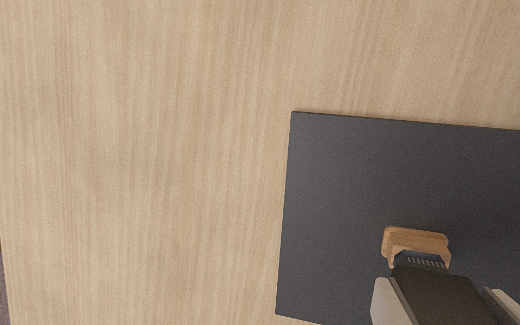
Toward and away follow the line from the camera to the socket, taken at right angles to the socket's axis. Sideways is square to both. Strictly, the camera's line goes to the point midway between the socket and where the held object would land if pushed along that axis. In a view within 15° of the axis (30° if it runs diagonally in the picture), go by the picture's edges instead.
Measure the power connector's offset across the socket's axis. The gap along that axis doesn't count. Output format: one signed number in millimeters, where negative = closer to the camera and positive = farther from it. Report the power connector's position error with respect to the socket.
-3.5

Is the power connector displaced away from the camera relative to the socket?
No

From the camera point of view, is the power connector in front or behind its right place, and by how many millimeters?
In front, 3.5 mm
